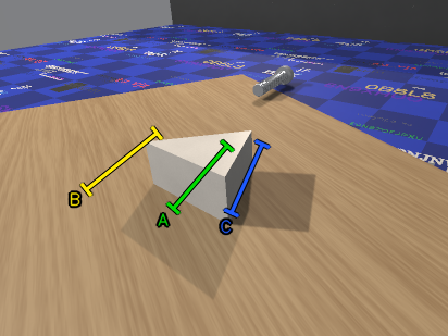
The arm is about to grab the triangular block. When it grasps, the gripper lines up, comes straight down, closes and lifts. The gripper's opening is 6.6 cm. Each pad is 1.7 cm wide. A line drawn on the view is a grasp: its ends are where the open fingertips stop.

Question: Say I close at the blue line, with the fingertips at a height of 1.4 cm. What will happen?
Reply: It's held firmly, and lifts cleanly.
